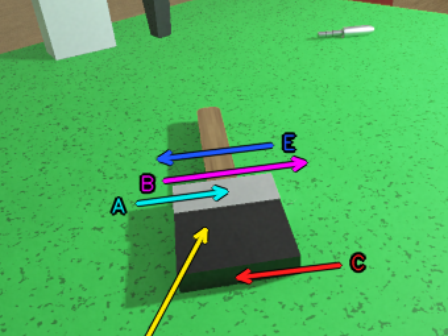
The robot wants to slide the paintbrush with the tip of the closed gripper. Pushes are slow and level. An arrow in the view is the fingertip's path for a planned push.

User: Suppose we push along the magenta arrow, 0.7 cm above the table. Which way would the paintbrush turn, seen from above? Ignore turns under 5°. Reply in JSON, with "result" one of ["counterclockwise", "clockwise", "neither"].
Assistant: {"result": "clockwise"}
